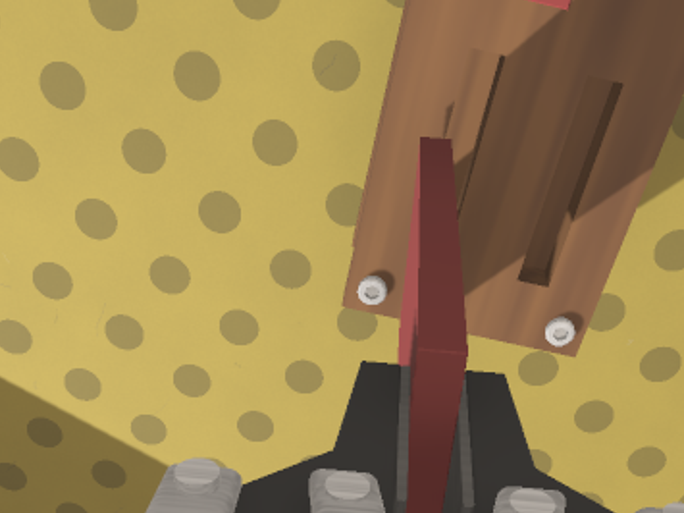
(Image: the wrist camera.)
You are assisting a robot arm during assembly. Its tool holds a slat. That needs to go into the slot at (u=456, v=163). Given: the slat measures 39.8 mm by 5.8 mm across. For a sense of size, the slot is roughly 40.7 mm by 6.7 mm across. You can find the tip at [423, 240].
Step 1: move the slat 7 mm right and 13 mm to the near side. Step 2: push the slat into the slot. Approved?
Not yet. Twist the slat 8° clockwise, as seen from its tail end. Then make that move, and slide it straight in.
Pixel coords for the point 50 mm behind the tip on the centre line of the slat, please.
[423, 367]
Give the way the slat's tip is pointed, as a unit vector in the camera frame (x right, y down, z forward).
[0.08, -0.59, 0.80]
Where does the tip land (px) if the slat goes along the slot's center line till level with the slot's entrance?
[423, 232]
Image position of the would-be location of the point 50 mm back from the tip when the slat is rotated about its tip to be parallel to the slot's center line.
[423, 367]
